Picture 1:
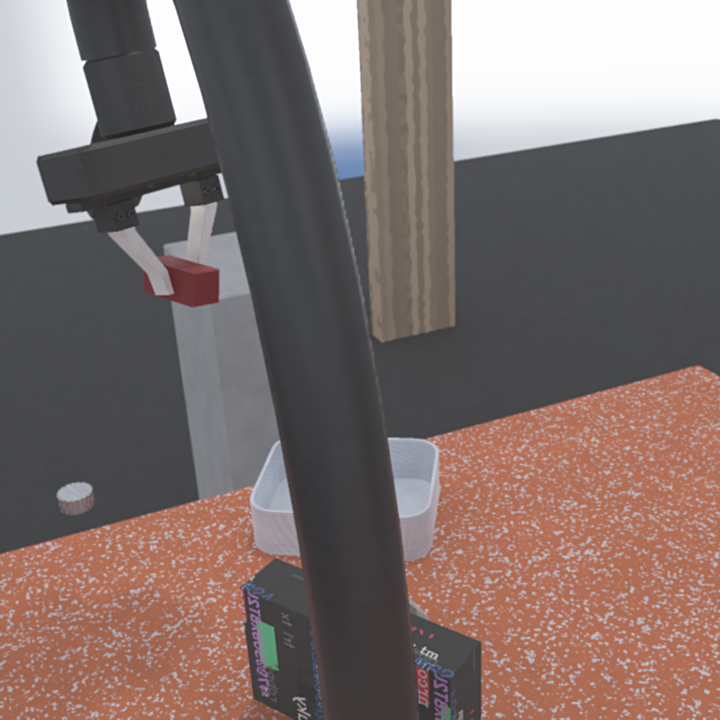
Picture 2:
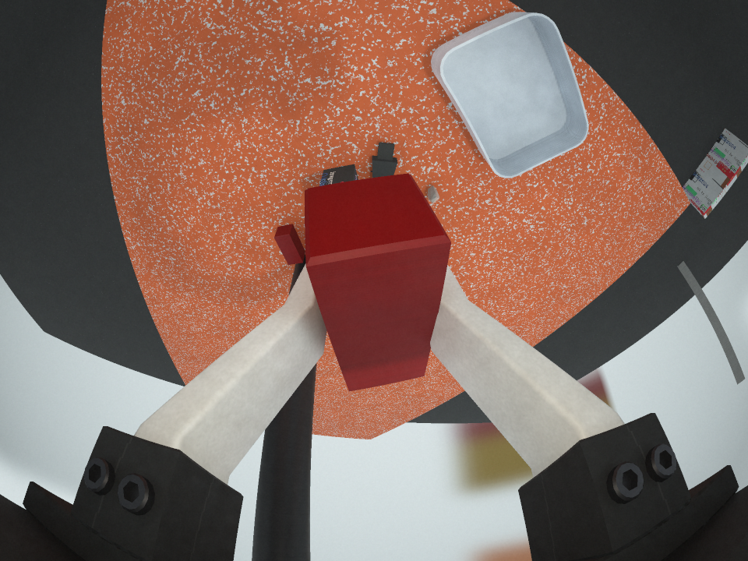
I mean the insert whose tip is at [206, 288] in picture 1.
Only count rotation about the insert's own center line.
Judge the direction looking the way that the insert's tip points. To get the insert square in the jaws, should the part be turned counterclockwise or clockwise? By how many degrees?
Clockwise, 10°
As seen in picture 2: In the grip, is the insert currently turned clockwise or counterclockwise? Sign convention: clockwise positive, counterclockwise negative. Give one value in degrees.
-10
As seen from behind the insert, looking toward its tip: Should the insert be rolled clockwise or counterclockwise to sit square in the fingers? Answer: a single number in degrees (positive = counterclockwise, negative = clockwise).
-10
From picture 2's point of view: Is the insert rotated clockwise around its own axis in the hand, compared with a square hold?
No
